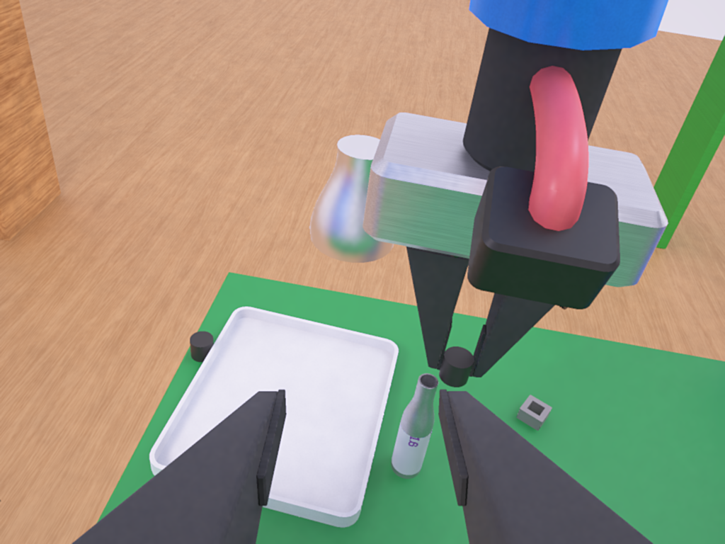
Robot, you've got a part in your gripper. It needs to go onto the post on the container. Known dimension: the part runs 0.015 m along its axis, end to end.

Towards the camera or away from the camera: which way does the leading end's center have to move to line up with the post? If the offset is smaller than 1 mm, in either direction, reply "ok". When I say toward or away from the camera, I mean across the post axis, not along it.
Towards
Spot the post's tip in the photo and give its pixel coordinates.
(428, 380)
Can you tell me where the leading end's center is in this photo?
(453, 376)
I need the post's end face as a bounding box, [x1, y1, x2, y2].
[418, 373, 438, 388]
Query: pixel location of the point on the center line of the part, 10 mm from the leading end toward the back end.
(457, 363)
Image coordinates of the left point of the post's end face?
(418, 377)
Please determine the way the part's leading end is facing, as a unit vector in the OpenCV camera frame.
[-0.11, 0.78, 0.61]
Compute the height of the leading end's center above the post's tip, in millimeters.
2.7 mm
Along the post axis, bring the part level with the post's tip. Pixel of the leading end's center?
(452, 380)
